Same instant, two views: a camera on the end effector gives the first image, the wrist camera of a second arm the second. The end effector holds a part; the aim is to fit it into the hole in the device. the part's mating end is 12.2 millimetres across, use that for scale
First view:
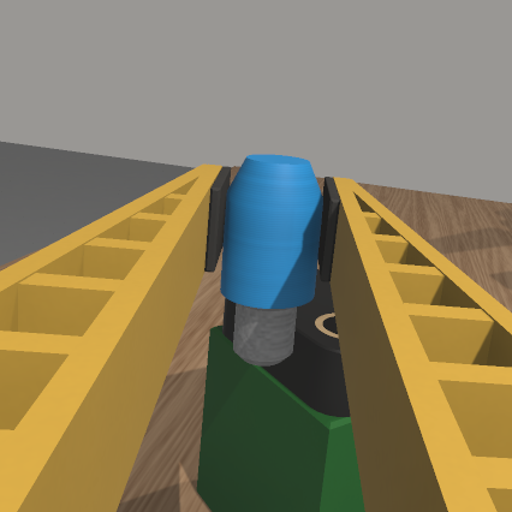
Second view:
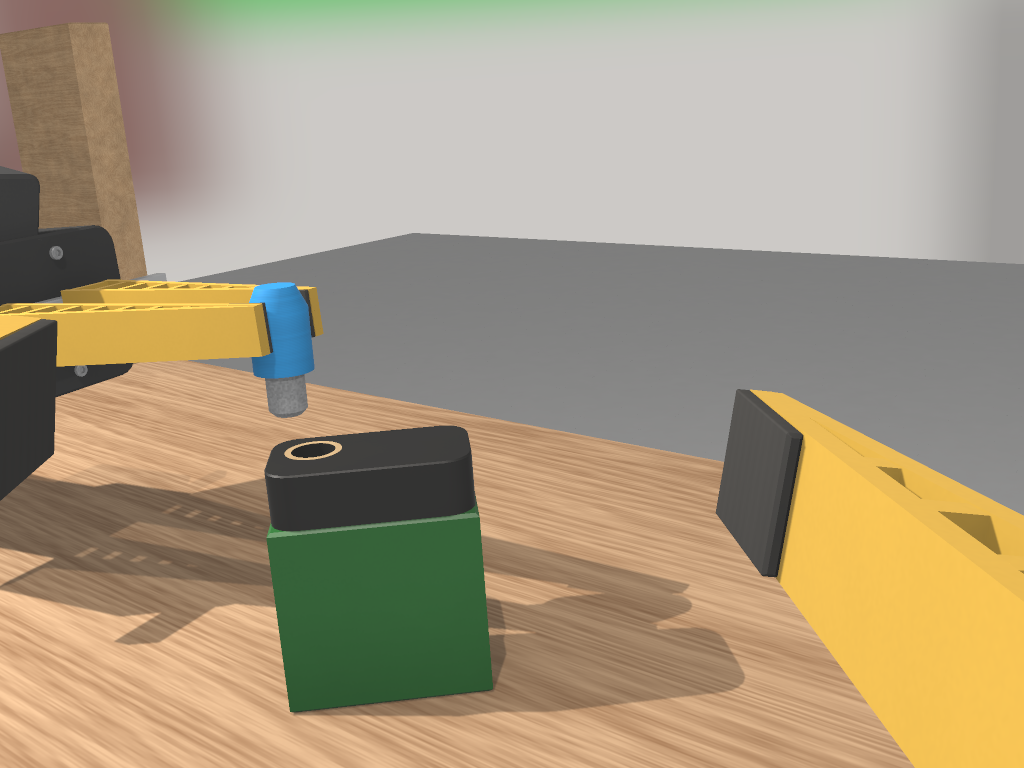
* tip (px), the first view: [262, 356]
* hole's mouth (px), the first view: [347, 326]
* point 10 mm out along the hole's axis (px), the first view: [352, 287]
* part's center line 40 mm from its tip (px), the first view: [278, 162]
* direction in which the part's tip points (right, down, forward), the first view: [-0.10, 0.98, 0.18]
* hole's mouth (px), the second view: [313, 450]
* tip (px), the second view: [289, 413]
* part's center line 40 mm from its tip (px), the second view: [274, 288]
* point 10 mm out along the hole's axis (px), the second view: [309, 417]
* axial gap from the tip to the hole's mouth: 3 mm
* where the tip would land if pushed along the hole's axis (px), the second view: [290, 422]
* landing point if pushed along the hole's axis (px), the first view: [261, 368]
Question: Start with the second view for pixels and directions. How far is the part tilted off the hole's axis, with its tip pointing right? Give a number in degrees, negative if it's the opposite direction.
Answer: -1
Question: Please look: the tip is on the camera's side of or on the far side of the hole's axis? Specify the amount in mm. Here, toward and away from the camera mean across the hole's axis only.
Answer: far side, 32 mm
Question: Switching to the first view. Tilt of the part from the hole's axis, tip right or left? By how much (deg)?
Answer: right, 1°
